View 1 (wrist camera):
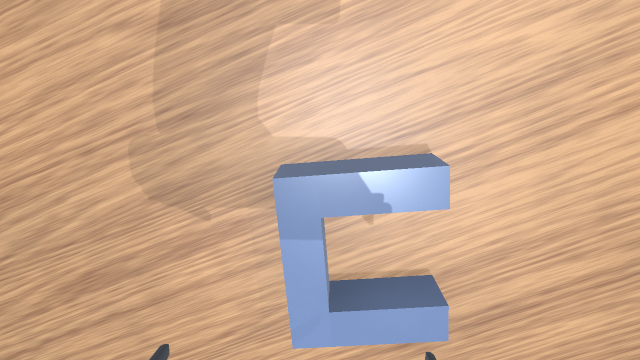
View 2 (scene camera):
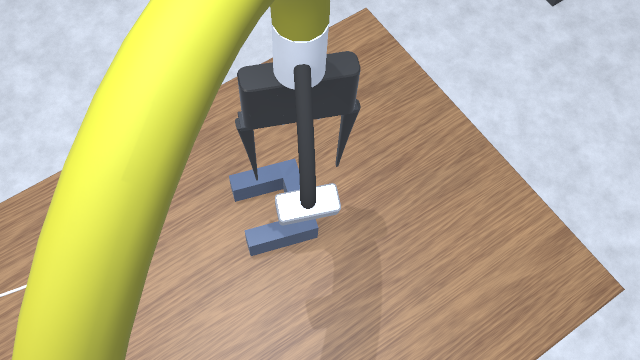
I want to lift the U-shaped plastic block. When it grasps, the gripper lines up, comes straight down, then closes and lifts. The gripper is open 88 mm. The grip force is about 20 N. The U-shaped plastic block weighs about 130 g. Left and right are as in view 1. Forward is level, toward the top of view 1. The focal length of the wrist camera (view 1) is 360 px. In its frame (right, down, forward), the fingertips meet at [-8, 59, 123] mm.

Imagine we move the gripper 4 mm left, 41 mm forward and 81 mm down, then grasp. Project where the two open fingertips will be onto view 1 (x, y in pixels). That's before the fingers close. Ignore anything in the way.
[219, 176] and [384, 179]

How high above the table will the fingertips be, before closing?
10 mm

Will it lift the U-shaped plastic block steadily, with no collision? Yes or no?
No

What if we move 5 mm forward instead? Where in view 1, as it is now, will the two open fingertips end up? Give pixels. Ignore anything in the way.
[167, 337] and [426, 345]

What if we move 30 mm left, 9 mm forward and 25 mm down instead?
[121, 285] and [336, 291]
